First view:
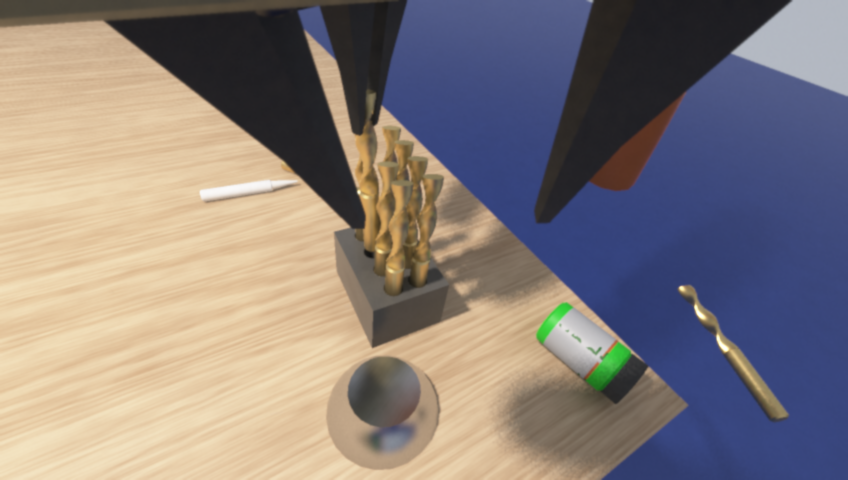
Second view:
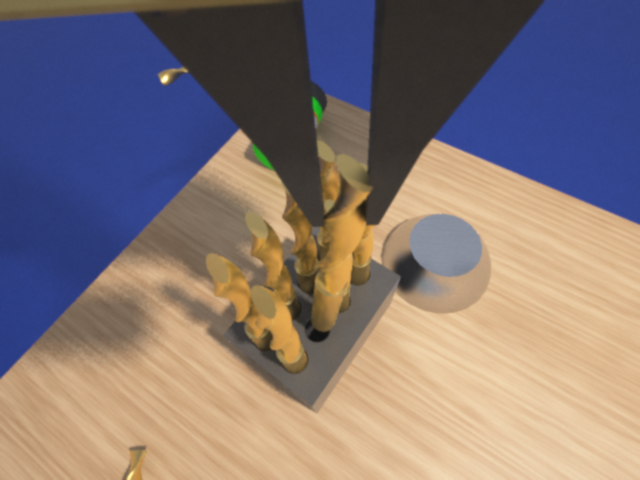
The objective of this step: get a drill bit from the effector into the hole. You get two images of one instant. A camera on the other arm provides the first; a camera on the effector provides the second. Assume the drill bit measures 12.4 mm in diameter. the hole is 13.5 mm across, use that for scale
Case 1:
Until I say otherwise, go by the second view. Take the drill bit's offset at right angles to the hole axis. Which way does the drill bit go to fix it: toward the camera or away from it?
Toward the camera, 1.4 mm.
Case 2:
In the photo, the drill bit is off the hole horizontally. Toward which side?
The right side
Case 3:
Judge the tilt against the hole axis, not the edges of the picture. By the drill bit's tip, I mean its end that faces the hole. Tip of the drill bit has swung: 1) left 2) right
1
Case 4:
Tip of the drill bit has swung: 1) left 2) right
1
